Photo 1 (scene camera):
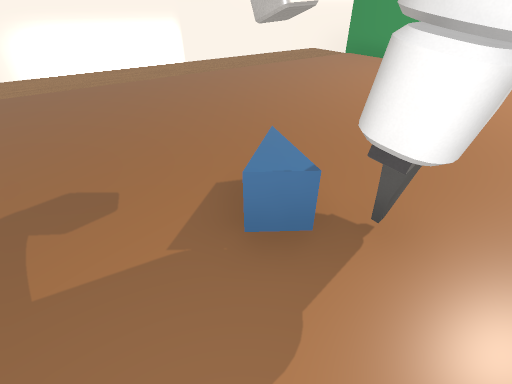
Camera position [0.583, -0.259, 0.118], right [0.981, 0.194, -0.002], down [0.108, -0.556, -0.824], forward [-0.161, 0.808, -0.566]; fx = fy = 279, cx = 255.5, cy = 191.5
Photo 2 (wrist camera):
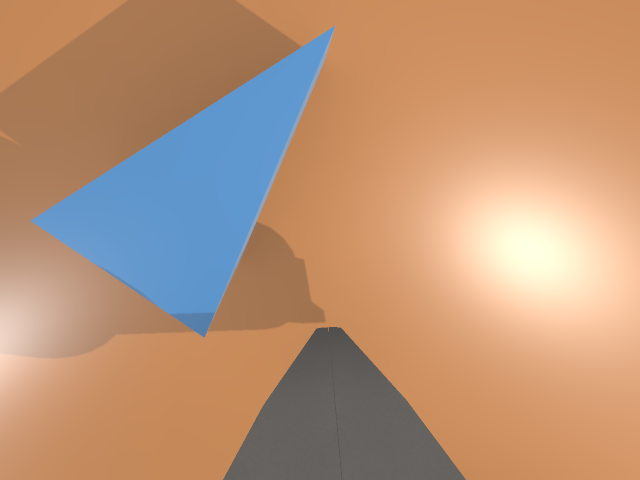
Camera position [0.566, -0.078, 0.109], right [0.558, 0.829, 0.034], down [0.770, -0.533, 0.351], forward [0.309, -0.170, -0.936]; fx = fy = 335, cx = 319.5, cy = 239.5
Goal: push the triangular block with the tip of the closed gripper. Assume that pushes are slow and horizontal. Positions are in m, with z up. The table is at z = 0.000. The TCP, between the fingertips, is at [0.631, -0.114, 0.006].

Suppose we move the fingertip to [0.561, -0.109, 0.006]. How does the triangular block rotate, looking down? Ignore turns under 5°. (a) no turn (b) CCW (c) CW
c
